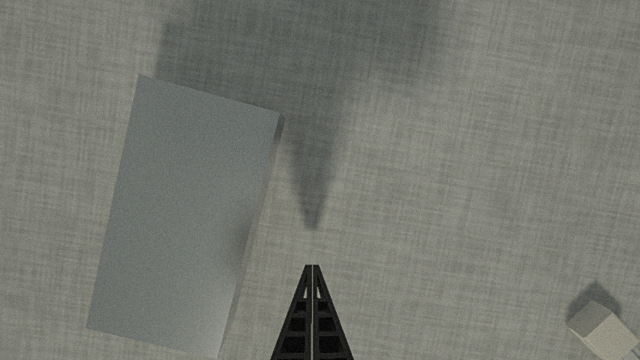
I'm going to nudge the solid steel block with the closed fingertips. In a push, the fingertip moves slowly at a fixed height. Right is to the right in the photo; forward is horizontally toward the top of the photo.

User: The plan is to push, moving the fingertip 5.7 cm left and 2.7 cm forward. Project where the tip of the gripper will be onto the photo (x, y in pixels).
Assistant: (178, 209)

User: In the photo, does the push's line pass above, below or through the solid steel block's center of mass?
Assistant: Through it

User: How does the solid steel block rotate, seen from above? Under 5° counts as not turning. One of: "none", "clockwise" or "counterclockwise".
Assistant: none
